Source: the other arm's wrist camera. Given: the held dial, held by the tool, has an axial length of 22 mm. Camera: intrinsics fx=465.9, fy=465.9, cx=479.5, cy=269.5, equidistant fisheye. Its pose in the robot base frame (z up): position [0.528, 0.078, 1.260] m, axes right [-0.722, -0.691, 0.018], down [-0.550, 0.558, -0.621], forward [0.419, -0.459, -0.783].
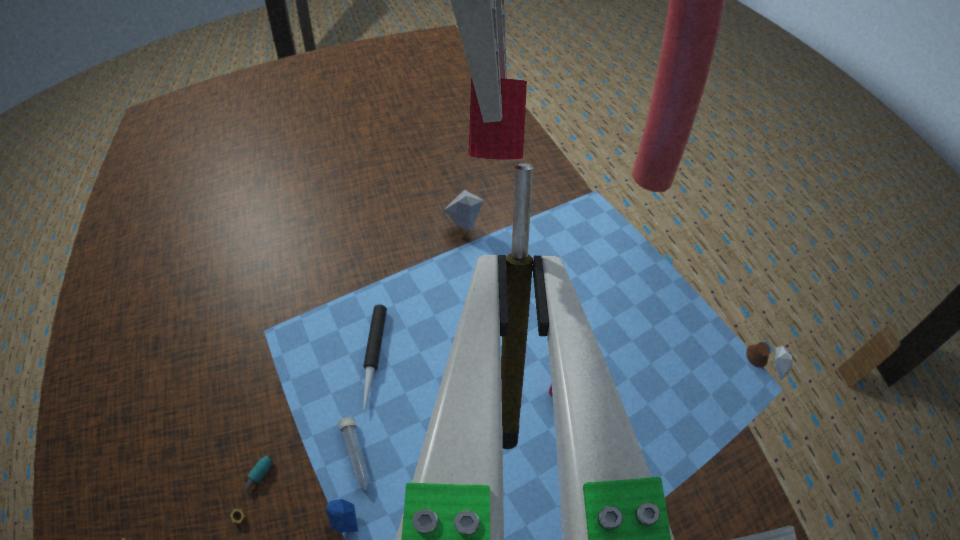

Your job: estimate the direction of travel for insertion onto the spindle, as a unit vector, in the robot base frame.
[-0.28, 0.28, -0.92]

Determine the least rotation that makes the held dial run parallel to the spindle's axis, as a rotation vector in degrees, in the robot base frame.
[-7, -4, 1]

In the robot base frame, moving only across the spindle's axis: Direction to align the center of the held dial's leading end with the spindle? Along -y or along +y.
-y

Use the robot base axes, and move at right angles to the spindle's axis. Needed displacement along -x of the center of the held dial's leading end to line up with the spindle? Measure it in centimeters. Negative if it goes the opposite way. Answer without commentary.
0.53

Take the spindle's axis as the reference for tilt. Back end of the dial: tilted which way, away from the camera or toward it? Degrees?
Away from the camera, 8°

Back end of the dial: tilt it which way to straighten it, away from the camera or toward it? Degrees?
Toward the camera, 8°

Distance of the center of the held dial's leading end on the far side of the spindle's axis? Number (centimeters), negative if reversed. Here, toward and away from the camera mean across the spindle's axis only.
-0.15

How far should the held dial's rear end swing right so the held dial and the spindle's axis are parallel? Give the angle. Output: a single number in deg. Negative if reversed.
-1
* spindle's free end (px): (524, 164)
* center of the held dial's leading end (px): (495, 156)
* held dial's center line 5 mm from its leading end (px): (496, 138)
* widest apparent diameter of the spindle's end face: 13 px
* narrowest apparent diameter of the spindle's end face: 3 px
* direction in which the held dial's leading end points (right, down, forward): [-0.04, 0.93, 0.35]
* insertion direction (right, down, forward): [-0.01, 0.88, 0.48]
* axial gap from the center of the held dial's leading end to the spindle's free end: 0.27 cm
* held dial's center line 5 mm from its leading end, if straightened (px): (496, 138)
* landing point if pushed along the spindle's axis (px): (495, 165)
